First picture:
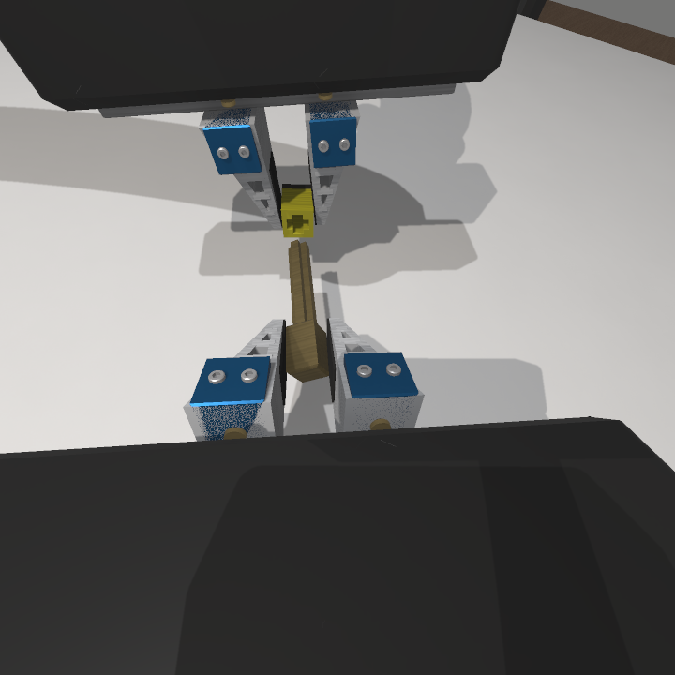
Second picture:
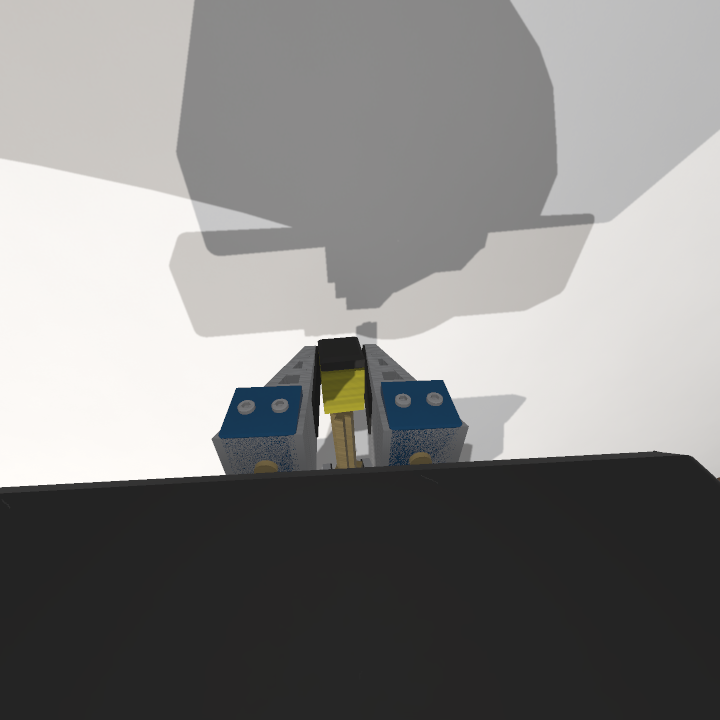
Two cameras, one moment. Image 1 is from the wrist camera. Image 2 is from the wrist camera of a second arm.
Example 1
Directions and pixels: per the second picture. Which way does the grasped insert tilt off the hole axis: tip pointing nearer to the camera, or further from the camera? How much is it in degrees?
nearer, 7 degrees
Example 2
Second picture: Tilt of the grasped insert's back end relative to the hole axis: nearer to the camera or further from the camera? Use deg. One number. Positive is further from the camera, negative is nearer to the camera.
+7
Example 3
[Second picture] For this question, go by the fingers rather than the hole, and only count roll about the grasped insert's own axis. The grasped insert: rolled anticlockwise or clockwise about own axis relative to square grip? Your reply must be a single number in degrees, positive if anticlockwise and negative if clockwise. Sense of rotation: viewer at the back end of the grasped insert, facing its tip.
+24
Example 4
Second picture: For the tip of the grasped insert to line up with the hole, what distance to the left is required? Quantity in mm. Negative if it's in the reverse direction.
-0.5
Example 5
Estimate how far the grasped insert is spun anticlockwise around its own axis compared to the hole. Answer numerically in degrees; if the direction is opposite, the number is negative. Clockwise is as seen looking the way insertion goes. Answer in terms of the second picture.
+24
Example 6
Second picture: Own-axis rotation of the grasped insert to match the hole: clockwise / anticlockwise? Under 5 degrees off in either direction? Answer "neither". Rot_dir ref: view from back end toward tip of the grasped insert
clockwise
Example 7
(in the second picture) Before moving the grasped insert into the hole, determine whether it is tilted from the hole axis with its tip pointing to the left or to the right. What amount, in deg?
left, 2 degrees
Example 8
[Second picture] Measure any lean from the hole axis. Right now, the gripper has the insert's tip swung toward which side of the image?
Left
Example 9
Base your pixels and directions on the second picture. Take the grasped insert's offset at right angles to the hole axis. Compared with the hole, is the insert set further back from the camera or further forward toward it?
Further back
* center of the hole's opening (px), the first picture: (298, 224)
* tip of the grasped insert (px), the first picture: (298, 246)
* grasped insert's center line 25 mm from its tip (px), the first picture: (301, 287)
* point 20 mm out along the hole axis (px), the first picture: (298, 251)
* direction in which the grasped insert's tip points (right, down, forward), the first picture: [-0.12, -0.88, 0.46]
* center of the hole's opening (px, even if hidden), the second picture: (342, 398)
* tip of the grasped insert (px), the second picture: (341, 411)
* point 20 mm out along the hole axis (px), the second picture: (343, 433)
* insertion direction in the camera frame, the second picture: [0.00, -0.83, -0.56]
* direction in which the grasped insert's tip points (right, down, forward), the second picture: [-0.03, -0.76, -0.65]
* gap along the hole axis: 11.0 mm
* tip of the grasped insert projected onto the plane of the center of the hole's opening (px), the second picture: (340, 391)
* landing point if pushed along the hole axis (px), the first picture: (298, 232)
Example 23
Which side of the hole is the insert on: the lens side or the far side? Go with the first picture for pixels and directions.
the far side
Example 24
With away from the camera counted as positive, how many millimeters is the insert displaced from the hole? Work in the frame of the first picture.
4.4 mm
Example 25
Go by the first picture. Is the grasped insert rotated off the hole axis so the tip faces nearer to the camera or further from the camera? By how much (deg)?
nearer, 6 degrees
